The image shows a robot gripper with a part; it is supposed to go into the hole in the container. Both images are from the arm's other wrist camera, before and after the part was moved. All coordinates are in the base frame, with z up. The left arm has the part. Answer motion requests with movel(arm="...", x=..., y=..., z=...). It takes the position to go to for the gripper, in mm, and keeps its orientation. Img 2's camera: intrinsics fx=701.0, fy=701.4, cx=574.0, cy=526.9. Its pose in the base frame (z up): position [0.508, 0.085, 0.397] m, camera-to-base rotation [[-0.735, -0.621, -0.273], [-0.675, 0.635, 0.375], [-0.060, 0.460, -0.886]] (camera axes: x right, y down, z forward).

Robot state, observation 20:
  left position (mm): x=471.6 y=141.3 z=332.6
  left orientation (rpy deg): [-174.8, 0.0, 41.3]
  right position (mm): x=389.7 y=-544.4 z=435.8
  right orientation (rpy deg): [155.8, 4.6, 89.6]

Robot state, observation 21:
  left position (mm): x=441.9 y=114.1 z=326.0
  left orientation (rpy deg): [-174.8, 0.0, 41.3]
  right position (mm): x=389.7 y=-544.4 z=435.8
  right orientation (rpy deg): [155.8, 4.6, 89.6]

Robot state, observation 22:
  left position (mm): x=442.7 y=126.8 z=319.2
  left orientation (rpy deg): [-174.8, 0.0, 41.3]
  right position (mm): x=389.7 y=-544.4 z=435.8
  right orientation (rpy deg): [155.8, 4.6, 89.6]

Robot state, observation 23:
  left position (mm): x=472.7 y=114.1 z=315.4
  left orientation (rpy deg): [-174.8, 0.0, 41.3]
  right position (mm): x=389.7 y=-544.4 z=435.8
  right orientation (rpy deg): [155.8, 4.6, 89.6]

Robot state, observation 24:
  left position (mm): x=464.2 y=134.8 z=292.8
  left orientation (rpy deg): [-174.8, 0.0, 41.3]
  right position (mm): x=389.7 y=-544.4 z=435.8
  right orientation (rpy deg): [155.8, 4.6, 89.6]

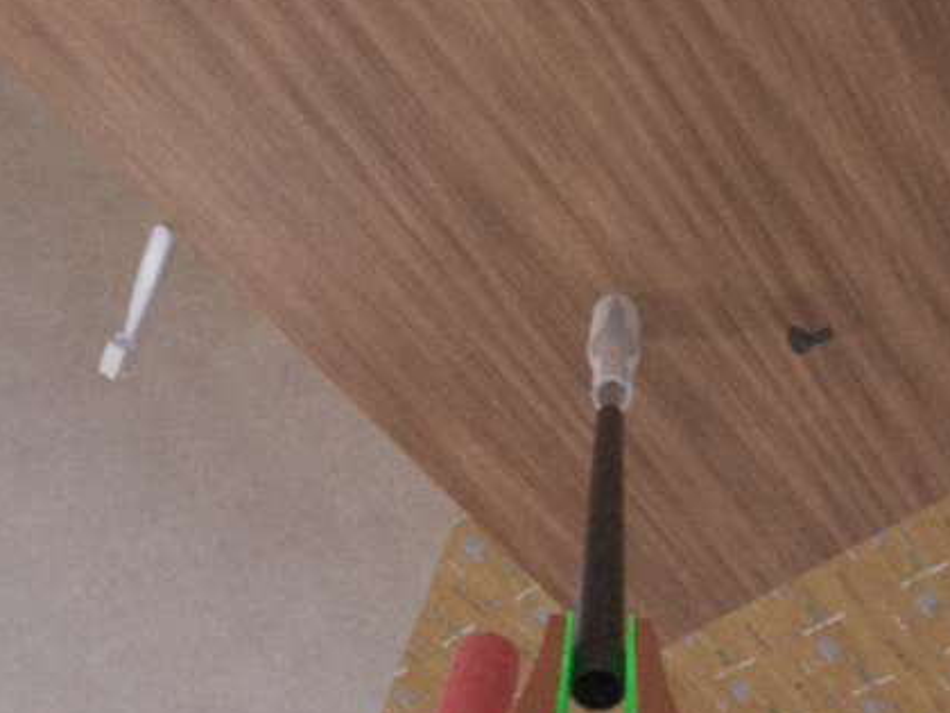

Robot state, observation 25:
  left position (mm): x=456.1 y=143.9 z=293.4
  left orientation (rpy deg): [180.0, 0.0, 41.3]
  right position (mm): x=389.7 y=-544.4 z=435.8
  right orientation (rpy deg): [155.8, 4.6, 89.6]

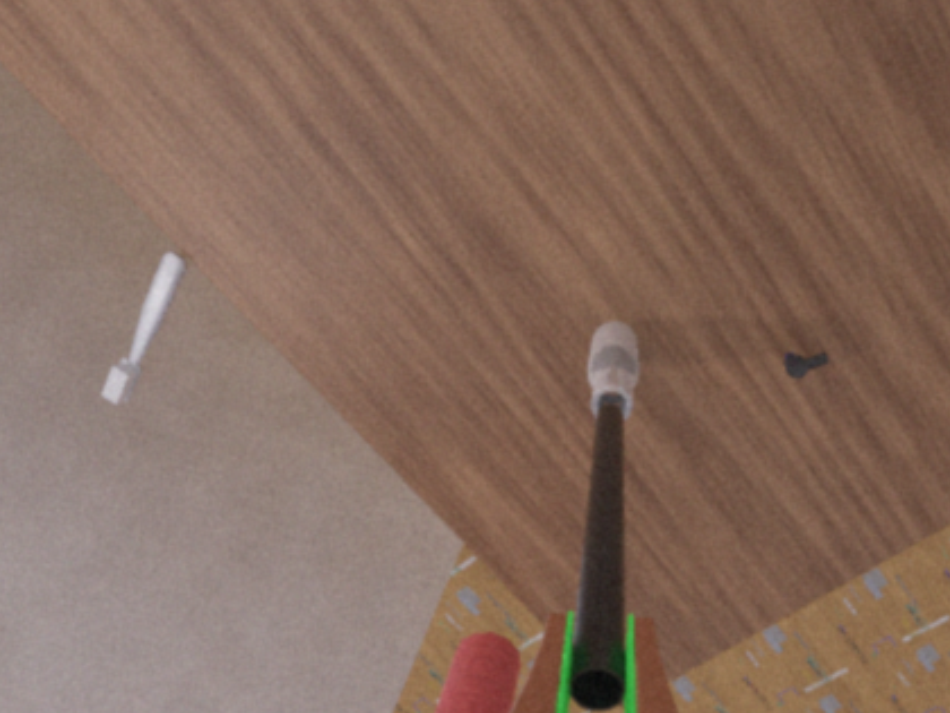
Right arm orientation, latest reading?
[155.8, 4.6, 89.6]

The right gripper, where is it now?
x=389.7 y=-544.4 z=435.8
